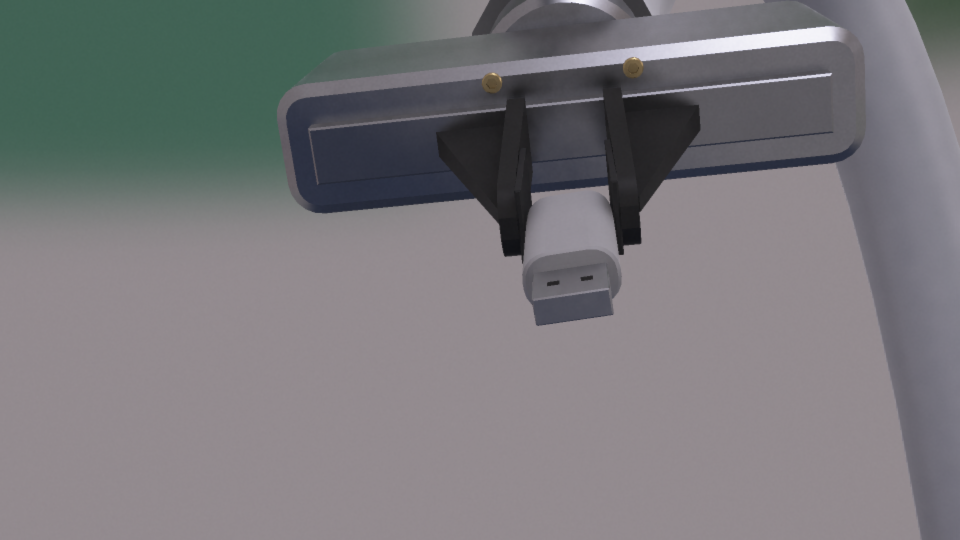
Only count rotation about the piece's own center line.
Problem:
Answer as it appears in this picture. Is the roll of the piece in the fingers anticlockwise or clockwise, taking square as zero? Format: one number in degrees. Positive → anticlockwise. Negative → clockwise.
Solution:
4
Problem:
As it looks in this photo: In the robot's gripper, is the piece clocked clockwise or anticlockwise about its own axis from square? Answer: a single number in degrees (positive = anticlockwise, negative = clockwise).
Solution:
4
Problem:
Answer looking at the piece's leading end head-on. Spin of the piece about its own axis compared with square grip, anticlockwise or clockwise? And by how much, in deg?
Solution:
anticlockwise, 4°
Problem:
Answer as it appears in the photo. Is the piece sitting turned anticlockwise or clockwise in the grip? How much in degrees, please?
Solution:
anticlockwise, 4°
